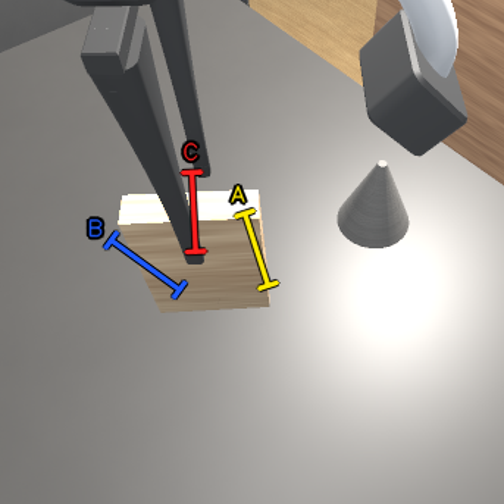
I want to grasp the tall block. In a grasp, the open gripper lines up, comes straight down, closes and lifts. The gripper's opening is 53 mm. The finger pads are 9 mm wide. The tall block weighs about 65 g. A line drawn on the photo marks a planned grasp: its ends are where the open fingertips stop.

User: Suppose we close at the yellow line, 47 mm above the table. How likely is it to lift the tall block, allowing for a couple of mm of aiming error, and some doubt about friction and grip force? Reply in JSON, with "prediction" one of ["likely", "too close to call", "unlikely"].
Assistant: {"prediction": "likely"}
